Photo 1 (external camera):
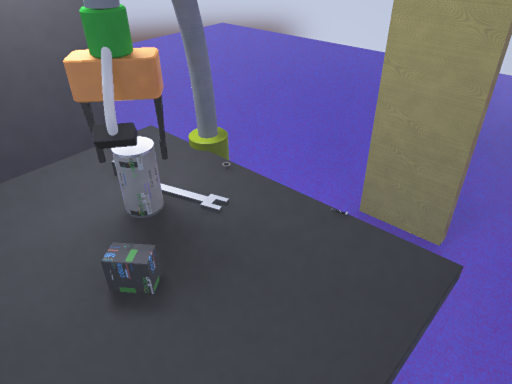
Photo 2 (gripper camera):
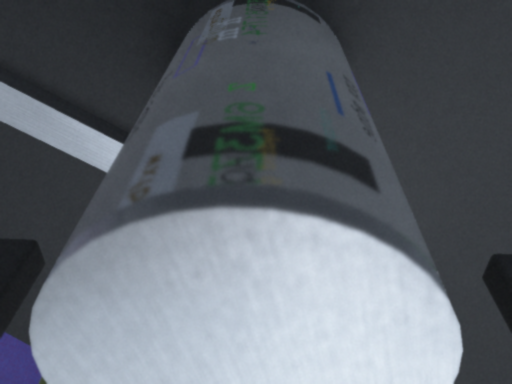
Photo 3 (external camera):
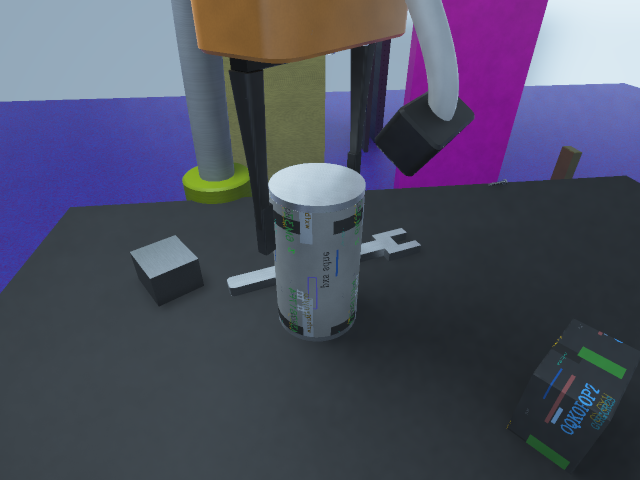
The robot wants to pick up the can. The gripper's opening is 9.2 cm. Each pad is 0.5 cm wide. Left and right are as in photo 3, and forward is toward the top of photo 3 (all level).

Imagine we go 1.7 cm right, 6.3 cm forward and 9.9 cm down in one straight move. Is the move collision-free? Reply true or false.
false
